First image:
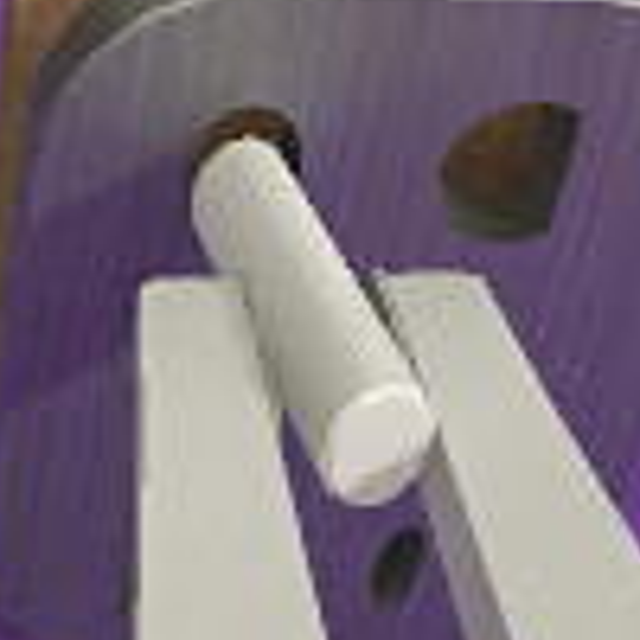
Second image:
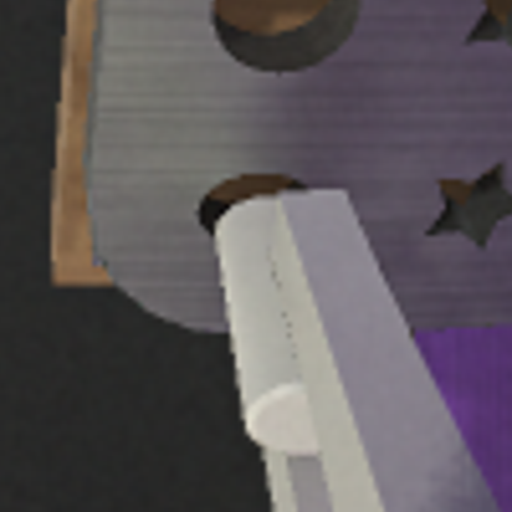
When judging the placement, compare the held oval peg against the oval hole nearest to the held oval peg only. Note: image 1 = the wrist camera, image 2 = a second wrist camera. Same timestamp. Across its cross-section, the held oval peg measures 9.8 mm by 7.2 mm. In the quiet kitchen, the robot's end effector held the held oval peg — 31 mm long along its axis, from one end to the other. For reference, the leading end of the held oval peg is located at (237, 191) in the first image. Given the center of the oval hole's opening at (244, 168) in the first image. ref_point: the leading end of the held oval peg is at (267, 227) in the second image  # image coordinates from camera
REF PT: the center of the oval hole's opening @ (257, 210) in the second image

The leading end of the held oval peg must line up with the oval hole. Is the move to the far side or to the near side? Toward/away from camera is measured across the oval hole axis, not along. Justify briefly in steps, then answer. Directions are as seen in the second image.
The second image: tip at (267, 227), oval hole at (257, 210)
The first image: tip at (237, 191), oval hole at (244, 168)
Let g be the gap along the axis, d the offset away from the second image's camera, and s the offset to the right in the second image
s ≈ 0.5 mm
In the second image it looks 1.8 mm out along the axis: 0.61 g + 0.79 d = 1.8
In the first image it looks -0.9 mm across the axis (right is positive): -1.0 d - 0.04 s = -0.9
Solving: g = 1.8 mm, d = 0.9 mm
Answer: Near side

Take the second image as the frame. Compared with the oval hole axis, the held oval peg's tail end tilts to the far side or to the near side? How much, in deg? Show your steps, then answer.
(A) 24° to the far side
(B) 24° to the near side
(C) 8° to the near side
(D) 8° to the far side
If it were straight, the held oval peg would be seen about 38° from end-on
It's seen about 30° from end-on
Its tail end leans 38 - 30 = 8° to the near side, so its tip points to the far side
Answer: C

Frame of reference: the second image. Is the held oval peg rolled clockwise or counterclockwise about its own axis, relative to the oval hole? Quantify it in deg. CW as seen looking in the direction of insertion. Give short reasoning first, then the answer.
Across its tip, its midline runs from (222, 228) to (313, 226)
Matched to the oval hole, that would run from (222, 225) to (313, 228)
So it's rolled about 3° counterclockwise
Answer: Counterclockwise, 3°
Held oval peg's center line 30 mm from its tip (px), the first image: (375, 443)
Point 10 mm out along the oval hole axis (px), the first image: (266, 250)
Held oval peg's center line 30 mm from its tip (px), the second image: (308, 415)
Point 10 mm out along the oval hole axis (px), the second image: (274, 275)
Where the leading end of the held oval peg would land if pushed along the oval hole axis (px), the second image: (264, 216)
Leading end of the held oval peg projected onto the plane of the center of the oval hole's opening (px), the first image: (233, 177)
